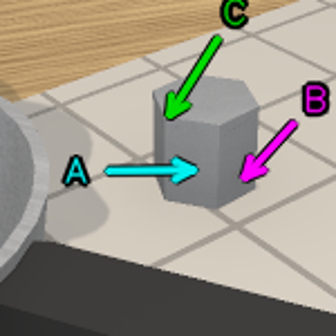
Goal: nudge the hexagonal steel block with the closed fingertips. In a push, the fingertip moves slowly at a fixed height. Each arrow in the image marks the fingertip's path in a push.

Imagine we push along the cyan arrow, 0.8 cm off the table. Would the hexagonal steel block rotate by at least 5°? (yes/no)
yes
